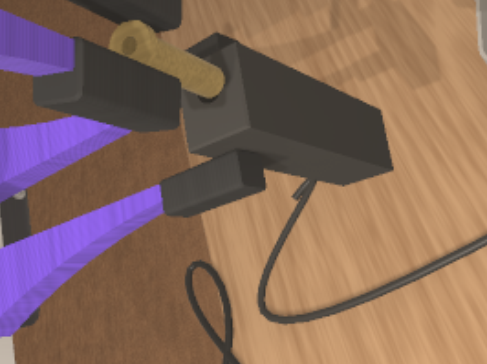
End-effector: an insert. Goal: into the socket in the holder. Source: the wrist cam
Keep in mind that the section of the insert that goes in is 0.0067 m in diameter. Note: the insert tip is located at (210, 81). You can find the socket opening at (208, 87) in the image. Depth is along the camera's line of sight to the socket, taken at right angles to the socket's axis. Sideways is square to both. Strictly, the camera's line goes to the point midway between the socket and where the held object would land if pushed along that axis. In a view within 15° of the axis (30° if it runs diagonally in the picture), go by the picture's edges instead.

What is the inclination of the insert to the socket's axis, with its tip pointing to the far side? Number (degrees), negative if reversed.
8
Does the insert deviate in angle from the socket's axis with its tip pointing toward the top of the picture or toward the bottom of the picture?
Down
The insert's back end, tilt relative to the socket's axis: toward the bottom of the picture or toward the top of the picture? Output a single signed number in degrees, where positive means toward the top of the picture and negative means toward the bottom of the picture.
2
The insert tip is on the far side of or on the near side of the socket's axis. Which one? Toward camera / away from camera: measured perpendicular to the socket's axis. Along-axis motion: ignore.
Near side
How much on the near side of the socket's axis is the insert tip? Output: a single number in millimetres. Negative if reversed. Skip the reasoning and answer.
3.4
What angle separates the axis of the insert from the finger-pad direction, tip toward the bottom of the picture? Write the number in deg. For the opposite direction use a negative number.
0
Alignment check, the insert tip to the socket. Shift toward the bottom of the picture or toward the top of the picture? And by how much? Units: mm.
Down, 1.3 mm
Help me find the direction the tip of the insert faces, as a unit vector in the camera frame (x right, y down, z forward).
[0.48, 0.02, 0.87]
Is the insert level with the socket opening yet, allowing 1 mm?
No
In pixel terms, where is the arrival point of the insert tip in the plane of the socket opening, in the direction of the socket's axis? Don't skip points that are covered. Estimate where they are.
(221, 86)
